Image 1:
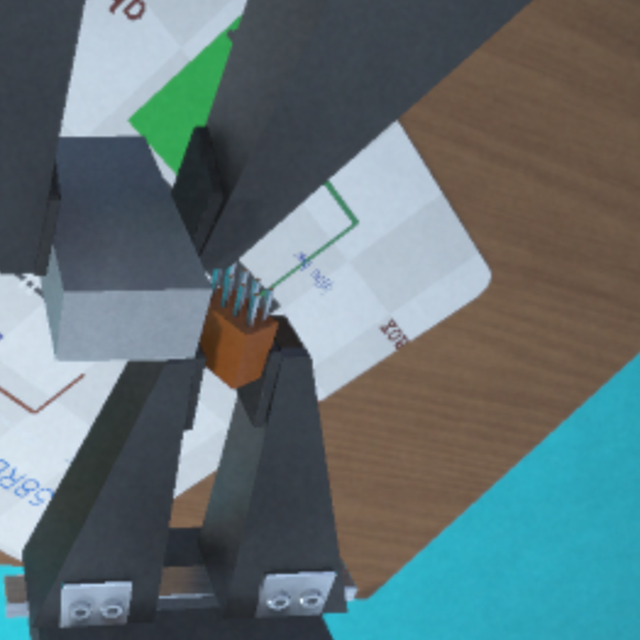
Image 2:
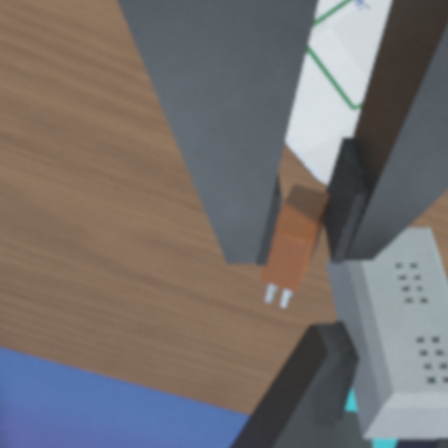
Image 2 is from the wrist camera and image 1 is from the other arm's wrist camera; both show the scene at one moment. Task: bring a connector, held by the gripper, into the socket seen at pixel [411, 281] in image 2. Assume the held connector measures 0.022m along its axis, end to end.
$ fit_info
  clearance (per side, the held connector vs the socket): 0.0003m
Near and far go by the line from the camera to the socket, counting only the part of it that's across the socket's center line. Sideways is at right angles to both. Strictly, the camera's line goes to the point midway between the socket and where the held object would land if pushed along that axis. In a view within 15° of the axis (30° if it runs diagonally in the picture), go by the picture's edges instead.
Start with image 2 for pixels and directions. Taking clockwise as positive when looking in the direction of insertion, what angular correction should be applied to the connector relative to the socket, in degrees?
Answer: -26°

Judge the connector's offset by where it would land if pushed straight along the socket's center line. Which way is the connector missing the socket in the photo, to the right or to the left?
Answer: It's missing it to the left.

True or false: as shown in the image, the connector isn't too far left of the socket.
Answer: False

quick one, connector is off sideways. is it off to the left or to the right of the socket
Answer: to the left

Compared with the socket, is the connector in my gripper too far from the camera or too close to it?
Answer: It's too close to the camera.

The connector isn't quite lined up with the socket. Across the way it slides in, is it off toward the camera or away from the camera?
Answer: toward

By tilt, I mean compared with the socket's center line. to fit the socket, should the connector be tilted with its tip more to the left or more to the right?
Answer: left

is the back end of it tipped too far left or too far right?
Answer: left

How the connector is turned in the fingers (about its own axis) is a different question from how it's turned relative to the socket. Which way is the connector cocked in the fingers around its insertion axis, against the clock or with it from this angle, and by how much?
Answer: With the clock, 26°

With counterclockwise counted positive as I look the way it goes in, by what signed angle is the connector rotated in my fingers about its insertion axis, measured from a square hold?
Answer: -26°

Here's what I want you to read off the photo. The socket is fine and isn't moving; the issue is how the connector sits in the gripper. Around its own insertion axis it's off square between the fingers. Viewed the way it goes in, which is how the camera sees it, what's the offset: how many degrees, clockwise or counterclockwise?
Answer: 26 degrees clockwise
